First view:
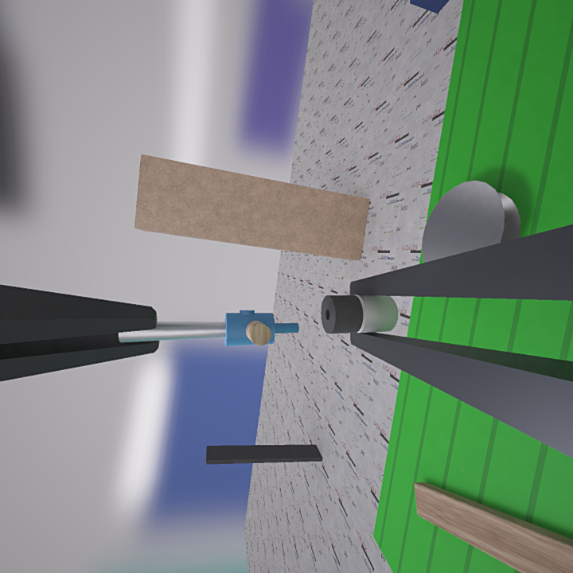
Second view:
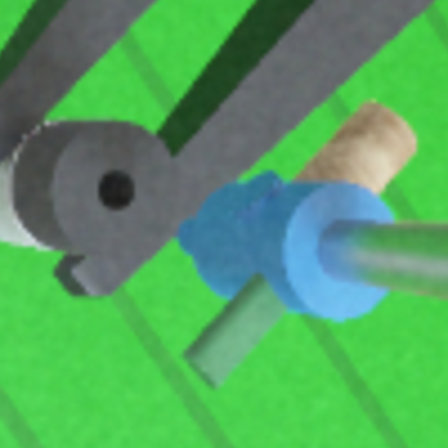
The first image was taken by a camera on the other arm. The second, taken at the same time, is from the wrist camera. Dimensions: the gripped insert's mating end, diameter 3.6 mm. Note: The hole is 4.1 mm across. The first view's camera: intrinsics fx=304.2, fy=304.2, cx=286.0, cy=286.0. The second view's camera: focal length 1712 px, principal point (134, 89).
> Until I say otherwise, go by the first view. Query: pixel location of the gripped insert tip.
(297, 327)
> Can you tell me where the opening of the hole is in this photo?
(327, 314)
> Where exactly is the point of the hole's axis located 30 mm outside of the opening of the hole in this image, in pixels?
(244, 316)
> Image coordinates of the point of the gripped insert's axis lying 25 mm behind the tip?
(226, 329)
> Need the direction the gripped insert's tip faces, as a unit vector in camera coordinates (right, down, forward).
[0.97, 0.01, 0.26]
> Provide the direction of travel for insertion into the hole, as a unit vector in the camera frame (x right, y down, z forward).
[0.97, 0.00, 0.25]
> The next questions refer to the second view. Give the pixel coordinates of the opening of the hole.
(116, 190)
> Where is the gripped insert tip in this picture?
(192, 235)
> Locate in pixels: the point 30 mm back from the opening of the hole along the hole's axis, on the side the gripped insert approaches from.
(275, 205)
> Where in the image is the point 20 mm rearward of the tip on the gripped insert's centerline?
(308, 247)
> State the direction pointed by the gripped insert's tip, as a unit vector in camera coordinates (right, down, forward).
[-0.45, 0.03, 0.89]
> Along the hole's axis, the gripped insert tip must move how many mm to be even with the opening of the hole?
11.1 mm
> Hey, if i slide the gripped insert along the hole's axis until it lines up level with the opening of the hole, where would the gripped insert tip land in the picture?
(139, 228)
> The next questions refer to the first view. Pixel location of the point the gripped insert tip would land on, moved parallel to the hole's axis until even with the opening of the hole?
(327, 326)
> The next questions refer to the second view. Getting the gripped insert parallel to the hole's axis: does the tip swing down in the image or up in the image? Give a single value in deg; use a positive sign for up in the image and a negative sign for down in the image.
1
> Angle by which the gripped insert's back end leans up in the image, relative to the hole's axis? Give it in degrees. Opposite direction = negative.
1
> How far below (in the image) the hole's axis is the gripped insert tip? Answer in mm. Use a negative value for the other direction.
3.5
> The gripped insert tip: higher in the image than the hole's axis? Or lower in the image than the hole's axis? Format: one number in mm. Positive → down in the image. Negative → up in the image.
3.5
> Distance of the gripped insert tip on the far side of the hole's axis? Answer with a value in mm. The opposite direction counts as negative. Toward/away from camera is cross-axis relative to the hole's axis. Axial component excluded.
3.0
